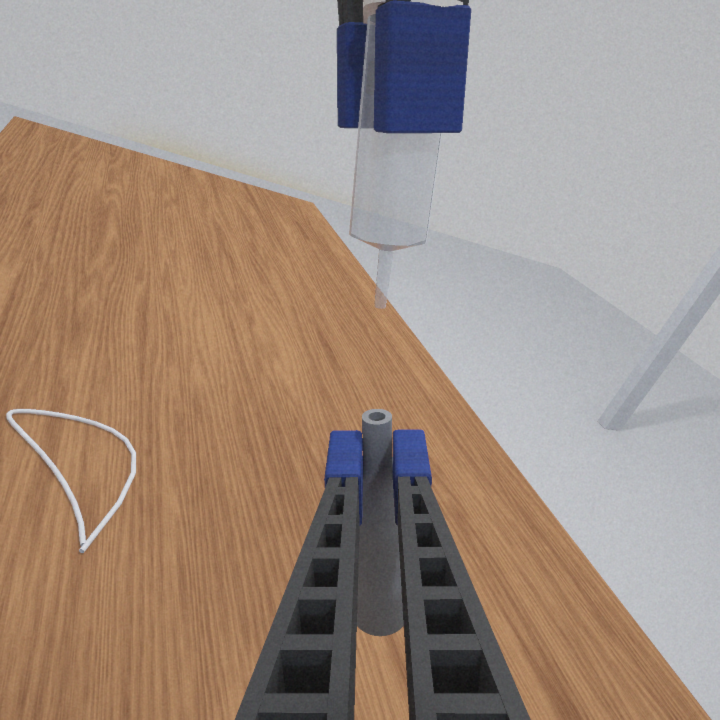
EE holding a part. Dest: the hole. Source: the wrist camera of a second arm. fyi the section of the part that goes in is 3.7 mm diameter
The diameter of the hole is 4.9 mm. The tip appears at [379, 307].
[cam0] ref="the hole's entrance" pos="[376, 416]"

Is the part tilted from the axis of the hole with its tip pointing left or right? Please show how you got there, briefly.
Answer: Tip at [379, 307]
30 mm back along its center line: [393, 185]
If it were straight, that would be at [378, 185]
The difference has a component of 15.5 px right
At about 4.27 px/mm, that's 15.5 / 4.27 = 3.6 mm
Its rear end leans asin(3.6 / 30) = 7° that way, so its tip points left
Answer: Left
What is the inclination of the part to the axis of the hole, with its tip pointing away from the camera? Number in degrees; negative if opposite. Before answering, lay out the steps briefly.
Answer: Tip at [379, 307]
30 mm back along its center line: [393, 185]
If it were straight, that would be at [378, 185]
The difference has a component of 0.8 px farther from the camera
At about 0.59 px/mm, that's 0.8 / 0.59 = 1.4 mm
Its rear end leans asin(1.4 / 30) = 3° that way, so its tip points closer to the camera
Answer: -3
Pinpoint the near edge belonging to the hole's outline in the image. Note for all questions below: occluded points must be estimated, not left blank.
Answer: [376, 420]
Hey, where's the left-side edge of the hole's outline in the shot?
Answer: [368, 416]
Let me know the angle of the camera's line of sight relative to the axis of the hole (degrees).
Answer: 59°
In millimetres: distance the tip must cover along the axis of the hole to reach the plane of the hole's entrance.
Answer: 32.3 mm
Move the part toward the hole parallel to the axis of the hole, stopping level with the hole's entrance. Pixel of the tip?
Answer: [381, 415]
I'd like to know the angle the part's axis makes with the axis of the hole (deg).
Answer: 7°
